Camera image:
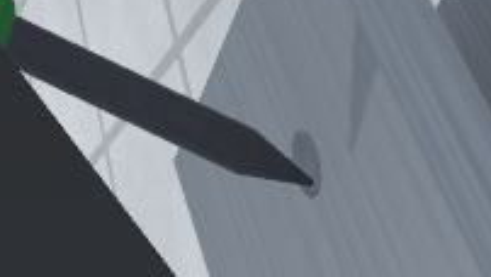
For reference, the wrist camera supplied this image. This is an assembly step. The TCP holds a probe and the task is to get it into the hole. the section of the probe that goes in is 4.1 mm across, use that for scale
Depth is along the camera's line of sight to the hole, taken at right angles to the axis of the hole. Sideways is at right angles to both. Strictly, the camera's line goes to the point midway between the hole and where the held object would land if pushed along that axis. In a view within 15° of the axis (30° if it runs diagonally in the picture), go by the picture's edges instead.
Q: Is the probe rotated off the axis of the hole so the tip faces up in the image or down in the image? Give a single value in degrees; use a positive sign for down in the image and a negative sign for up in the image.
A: 25

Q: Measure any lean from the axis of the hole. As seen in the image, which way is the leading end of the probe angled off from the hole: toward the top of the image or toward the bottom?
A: bottom

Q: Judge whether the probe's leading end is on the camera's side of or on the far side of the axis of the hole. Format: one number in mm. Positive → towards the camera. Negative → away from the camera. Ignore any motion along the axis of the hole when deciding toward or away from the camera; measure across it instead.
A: 6.4

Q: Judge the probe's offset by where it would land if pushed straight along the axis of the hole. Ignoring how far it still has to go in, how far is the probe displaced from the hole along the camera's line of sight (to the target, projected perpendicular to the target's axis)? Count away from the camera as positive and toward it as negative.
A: -6.4 mm

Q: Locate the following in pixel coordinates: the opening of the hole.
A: (306, 163)

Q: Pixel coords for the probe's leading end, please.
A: (311, 183)

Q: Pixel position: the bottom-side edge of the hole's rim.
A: (311, 198)

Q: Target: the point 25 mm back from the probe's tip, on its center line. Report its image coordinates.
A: (38, 52)

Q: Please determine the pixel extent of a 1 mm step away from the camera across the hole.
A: 4.9

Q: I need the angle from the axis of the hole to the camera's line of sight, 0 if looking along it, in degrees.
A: 66 degrees

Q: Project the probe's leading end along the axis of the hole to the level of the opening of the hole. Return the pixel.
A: (342, 182)

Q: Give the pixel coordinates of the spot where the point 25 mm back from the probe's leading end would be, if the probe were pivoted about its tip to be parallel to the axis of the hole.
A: (13, 185)
